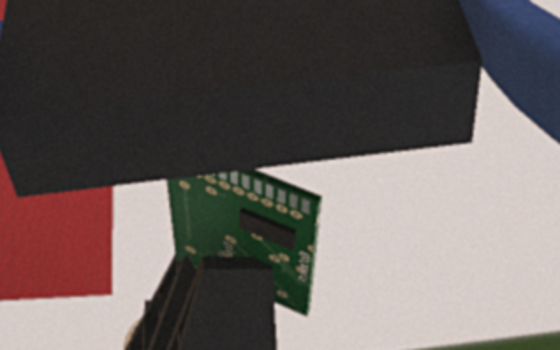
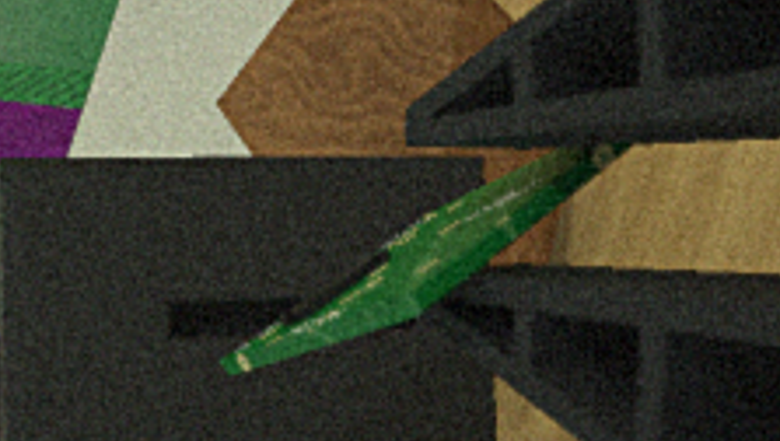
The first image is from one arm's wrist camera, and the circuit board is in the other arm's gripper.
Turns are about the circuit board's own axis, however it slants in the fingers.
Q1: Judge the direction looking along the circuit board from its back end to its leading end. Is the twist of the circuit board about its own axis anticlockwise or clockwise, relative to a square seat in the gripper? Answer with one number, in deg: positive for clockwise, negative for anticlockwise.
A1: -31.0
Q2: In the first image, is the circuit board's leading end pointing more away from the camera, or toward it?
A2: Toward
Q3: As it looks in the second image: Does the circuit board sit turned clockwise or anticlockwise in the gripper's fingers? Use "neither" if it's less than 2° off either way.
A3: Anticlockwise
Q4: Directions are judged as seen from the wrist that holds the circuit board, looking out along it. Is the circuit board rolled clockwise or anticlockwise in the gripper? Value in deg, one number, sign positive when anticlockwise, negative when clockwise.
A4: 31.0
